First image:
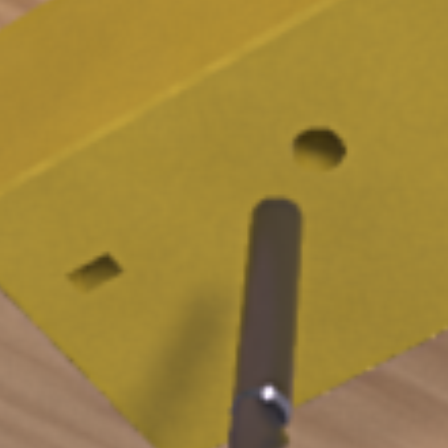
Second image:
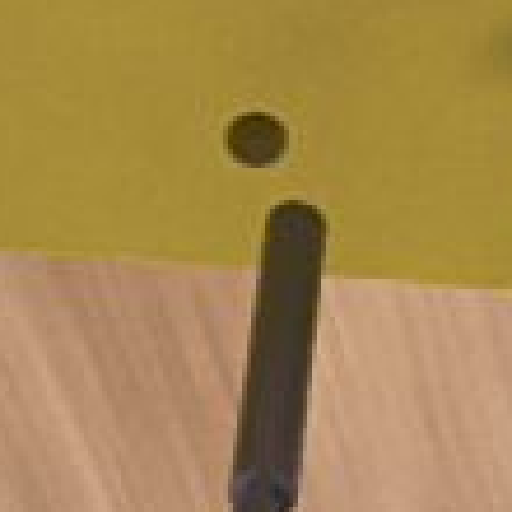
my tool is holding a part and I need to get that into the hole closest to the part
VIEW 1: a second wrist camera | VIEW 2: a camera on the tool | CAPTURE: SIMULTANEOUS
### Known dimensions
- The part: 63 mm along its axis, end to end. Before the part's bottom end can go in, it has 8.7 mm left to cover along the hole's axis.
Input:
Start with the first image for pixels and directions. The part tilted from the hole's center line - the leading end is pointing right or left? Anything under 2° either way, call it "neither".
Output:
neither

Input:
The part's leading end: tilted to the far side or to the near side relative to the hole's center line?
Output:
Far side

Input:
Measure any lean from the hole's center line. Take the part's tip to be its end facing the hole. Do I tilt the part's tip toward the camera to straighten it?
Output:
Yes.

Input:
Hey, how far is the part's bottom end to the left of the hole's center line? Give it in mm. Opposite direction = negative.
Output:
3.2

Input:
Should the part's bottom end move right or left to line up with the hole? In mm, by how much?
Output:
3.2 mm right

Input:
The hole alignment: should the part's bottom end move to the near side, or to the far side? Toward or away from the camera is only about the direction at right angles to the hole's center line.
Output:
Near side
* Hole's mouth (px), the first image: (318, 150)
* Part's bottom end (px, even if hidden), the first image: (277, 217)
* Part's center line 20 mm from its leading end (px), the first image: (266, 352)
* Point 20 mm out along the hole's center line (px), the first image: (314, 293)
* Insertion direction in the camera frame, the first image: [-0.01, -0.60, 0.80]
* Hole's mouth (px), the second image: (256, 140)
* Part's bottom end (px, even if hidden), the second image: (296, 222)
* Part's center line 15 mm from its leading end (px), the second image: (279, 361)
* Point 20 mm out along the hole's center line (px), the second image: (245, 298)
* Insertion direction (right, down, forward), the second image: [-0.01, -0.60, 0.80]
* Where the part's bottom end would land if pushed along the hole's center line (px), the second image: (299, 156)
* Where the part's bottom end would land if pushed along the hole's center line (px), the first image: (280, 158)

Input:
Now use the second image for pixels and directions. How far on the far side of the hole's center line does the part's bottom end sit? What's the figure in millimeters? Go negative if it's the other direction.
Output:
1.2

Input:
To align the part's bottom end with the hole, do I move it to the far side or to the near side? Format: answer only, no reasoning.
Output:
Near side
